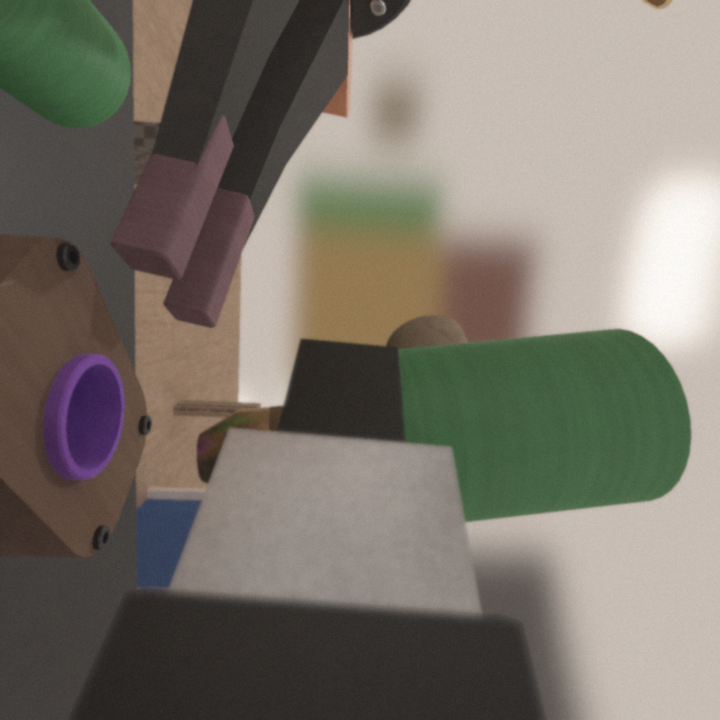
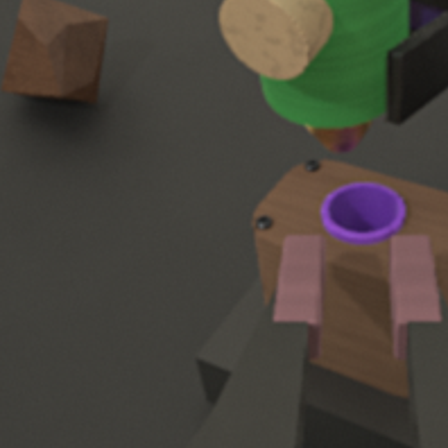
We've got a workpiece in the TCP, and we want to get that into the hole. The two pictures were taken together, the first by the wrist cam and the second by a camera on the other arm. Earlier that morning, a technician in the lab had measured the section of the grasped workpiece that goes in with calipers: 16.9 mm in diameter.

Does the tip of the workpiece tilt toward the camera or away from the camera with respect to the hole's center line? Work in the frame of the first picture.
toward

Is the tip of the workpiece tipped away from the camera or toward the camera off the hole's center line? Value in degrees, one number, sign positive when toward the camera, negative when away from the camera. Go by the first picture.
3

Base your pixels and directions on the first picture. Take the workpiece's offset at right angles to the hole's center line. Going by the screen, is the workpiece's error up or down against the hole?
The error is down on the screen.

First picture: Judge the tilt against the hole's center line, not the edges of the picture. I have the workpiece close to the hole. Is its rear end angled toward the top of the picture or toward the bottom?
Top

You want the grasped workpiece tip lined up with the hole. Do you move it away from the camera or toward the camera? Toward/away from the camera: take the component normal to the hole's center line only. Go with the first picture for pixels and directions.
toward

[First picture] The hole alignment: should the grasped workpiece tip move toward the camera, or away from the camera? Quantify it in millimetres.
toward, 4.5 mm
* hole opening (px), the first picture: (96, 416)
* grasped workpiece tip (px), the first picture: (202, 457)
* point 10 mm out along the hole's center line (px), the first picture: (152, 418)
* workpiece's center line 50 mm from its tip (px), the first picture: (451, 430)
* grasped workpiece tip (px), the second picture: (341, 140)
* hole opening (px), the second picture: (363, 208)
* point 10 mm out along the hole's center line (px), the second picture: (362, 180)
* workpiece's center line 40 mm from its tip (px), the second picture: (328, 11)
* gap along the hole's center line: 18.5 mm
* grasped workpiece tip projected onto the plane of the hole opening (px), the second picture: (344, 194)
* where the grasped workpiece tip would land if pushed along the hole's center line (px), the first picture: (103, 454)

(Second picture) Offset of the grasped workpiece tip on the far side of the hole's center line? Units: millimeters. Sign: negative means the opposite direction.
6.4

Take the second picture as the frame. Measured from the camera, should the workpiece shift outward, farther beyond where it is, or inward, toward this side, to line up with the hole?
Inward
